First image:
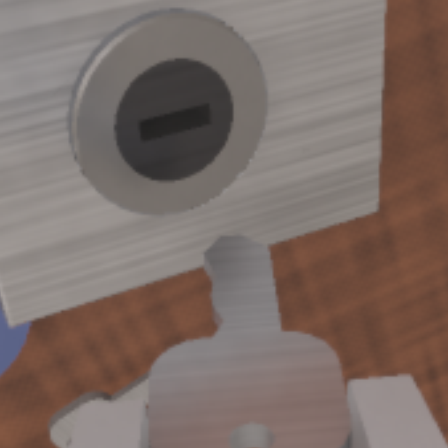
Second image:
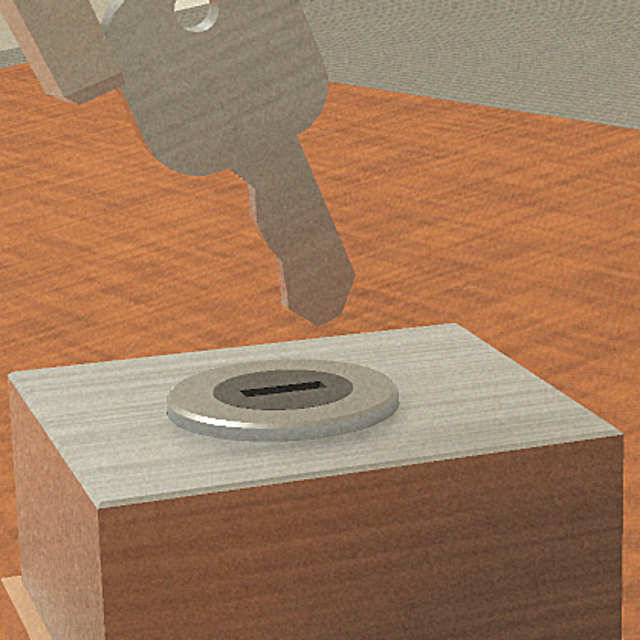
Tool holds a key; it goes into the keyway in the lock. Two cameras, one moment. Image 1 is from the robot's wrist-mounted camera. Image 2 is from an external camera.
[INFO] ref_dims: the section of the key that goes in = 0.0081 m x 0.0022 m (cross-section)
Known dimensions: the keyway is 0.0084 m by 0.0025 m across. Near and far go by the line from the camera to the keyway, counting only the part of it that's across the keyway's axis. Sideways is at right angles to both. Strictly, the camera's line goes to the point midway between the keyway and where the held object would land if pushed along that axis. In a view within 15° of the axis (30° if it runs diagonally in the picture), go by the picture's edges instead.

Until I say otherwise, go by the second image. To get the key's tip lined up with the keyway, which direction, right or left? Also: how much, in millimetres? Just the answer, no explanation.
4.4 mm left

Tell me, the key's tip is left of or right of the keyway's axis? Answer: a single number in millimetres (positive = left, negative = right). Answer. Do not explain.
-4.4

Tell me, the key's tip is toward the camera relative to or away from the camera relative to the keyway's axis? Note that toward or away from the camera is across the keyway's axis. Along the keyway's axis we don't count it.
toward

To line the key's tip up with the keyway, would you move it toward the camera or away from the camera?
away

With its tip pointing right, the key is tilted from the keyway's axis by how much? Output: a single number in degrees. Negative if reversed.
20

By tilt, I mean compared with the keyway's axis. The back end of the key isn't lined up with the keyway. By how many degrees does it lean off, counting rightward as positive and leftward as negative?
-20°

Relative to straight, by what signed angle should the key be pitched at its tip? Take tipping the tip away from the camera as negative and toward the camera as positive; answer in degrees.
+7°

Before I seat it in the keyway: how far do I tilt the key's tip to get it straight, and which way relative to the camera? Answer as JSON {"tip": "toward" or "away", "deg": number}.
{"tip": "toward", "deg": 7}
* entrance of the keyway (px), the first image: [175, 122]
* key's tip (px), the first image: [231, 243]
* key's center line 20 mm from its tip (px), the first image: [243, 360]
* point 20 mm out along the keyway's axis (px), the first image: [252, 206]
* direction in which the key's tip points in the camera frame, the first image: [-0.10, -0.70, 0.71]
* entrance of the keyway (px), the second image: [283, 389]
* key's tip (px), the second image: [326, 318]
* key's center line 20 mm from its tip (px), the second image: [245, 131]
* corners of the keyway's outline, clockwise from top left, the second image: [239, 391], [319, 381], [327, 387], [246, 397]
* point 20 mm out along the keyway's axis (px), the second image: [276, 196]
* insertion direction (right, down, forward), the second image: [-0.02, 0.97, 0.26]
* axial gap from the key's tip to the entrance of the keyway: 10.0 mm
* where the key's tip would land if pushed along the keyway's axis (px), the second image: [328, 416]
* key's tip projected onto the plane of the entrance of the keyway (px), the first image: [196, 202]
